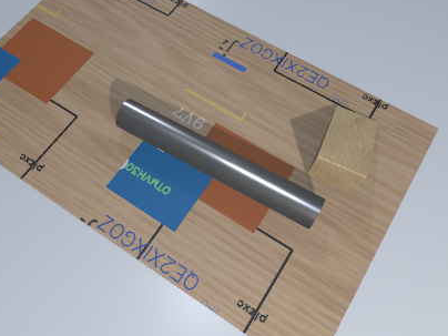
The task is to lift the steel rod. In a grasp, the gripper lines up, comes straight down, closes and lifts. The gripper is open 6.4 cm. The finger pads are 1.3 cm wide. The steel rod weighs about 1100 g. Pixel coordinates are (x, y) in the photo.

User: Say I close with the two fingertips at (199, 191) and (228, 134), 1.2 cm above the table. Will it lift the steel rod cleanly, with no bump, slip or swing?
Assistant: Yes
